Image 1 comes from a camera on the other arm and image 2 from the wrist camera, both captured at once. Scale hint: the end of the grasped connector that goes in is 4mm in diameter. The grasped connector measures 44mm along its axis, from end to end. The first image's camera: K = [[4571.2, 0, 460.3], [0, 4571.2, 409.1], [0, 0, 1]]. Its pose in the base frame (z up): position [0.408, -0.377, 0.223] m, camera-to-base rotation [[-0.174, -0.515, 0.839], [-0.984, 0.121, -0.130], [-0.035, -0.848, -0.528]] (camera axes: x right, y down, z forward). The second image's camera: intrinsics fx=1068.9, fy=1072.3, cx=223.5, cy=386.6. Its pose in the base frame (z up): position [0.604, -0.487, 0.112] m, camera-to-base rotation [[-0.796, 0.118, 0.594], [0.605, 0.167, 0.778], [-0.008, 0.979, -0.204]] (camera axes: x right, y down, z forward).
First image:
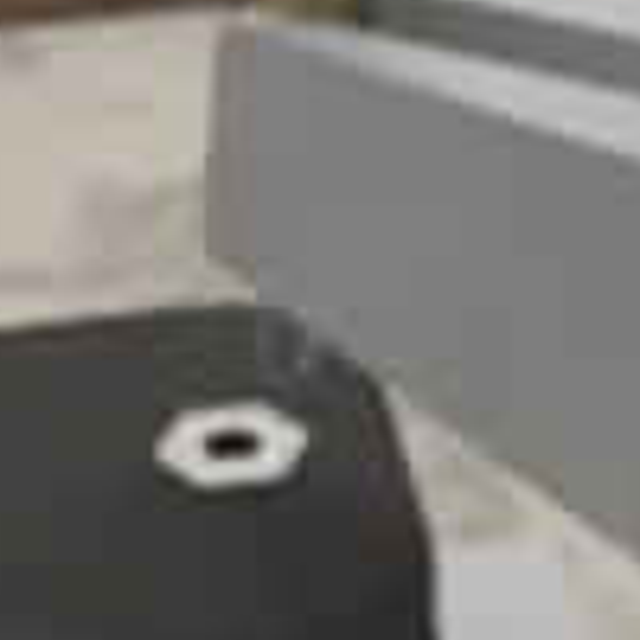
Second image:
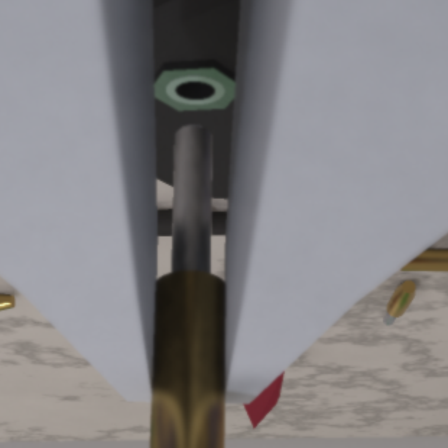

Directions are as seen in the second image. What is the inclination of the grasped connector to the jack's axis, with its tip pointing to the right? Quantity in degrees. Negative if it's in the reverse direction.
0

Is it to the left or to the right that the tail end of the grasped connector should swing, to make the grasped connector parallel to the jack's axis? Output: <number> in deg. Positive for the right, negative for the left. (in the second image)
0

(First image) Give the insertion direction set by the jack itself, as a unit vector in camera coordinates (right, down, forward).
[0.03, 0.85, 0.53]

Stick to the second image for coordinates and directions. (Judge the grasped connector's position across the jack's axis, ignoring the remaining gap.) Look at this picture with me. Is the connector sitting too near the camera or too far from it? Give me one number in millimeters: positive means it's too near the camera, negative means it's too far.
+5 mm

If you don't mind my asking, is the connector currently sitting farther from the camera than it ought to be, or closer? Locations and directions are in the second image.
closer

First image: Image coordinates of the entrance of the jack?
[232, 445]

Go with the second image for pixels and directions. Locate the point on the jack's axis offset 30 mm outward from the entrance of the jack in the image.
[191, 353]

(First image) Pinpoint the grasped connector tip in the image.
[283, 371]

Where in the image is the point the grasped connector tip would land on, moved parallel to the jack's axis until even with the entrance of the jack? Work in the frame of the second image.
[194, 70]

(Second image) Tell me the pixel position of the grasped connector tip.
[193, 132]

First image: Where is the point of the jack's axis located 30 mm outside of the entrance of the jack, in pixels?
[203, 56]

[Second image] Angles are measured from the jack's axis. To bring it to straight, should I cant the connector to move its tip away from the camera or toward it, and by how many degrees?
Tip toward the camera, 9°

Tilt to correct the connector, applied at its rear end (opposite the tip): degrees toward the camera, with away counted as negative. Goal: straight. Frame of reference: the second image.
-9°

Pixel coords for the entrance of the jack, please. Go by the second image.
[195, 90]

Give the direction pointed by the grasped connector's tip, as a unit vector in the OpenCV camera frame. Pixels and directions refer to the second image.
[0.01, -0.94, 0.35]

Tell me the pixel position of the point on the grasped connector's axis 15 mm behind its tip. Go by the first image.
[302, 185]

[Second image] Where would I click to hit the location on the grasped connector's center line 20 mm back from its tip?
[190, 304]

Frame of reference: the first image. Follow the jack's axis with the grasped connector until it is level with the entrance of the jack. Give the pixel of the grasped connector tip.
[289, 459]

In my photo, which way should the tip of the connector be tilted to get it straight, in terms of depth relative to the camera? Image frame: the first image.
Toward the camera

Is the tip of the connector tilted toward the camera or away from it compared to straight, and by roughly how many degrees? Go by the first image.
Away from the camera, 5°
